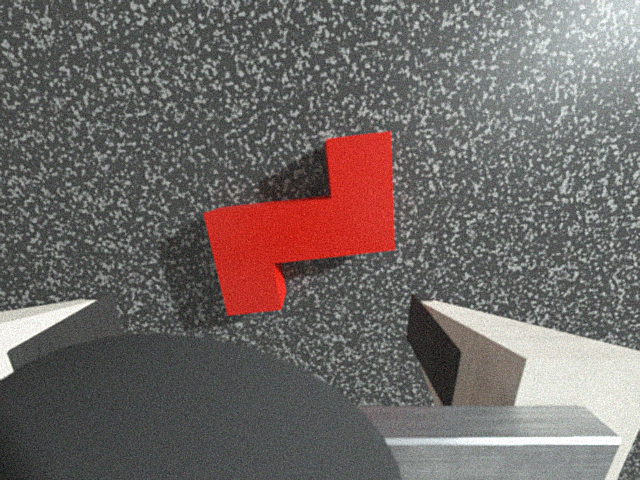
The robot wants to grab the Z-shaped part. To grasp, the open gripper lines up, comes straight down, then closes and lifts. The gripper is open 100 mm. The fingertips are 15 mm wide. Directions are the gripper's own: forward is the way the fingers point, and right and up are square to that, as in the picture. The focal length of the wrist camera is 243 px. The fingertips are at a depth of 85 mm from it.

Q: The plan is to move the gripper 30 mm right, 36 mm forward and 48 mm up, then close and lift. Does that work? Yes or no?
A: Yes

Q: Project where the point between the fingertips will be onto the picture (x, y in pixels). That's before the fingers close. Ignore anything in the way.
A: (345, 174)

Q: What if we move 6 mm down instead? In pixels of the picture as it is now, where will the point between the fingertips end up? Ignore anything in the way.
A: (265, 332)

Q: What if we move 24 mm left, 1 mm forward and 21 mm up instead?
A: (187, 257)
